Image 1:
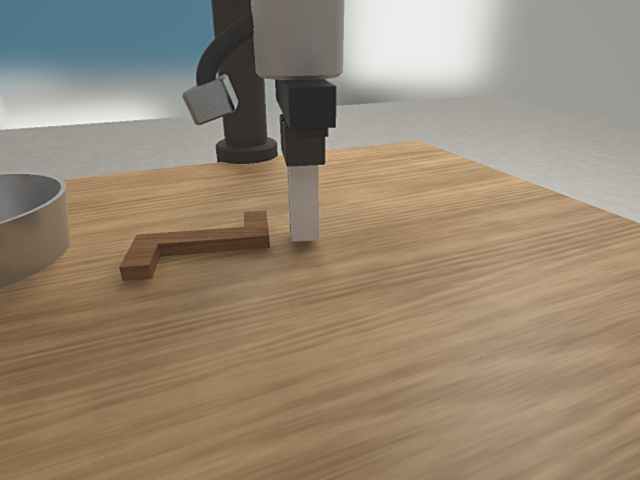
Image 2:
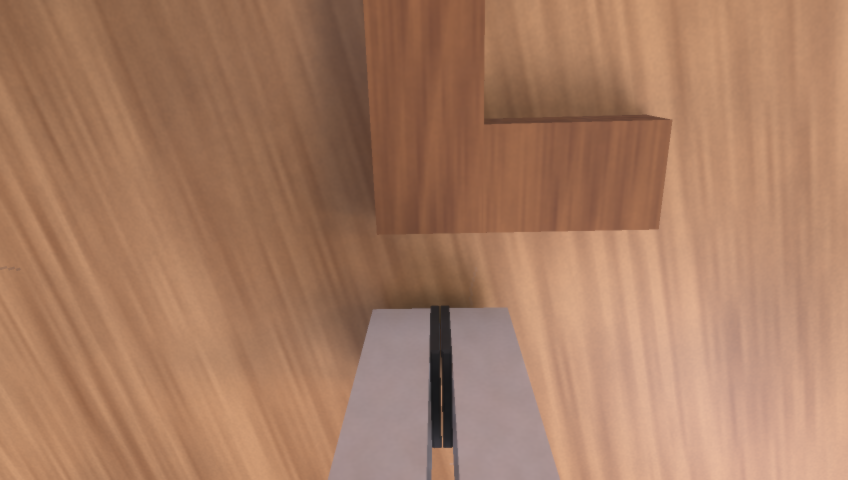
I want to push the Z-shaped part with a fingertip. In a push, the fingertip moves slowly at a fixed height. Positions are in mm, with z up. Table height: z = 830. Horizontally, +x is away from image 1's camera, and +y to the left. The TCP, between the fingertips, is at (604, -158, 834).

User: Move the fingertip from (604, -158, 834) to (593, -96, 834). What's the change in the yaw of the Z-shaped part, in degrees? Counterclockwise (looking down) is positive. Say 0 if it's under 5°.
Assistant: 0
